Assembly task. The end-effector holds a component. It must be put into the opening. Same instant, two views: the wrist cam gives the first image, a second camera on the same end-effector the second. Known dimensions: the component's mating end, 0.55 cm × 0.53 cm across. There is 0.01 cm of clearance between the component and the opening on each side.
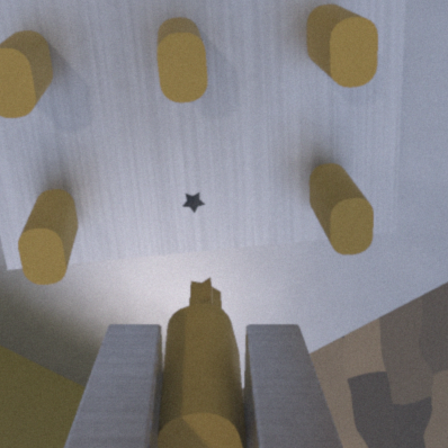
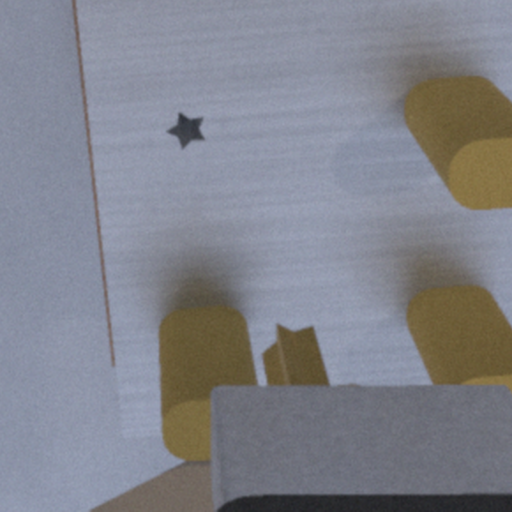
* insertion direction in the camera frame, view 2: [-0.02, -0.30, 0.96]
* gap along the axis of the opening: 54.4 mm
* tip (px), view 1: [203, 290]
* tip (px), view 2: [291, 346]
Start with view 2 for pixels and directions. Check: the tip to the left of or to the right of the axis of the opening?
right
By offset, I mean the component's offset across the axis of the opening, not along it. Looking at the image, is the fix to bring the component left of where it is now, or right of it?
The fix is to bring it left.
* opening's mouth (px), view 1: [193, 201]
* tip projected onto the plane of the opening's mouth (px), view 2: [237, 124]
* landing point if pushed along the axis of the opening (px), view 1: [190, 175]
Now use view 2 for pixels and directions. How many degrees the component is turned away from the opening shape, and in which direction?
9° counterclockwise
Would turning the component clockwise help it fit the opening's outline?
Yes.
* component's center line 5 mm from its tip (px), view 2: [299, 376]
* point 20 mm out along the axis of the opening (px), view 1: [197, 237]
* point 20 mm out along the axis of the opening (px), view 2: [194, 191]
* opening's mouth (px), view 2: [187, 130]
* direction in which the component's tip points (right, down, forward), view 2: [0.00, -0.24, 0.97]
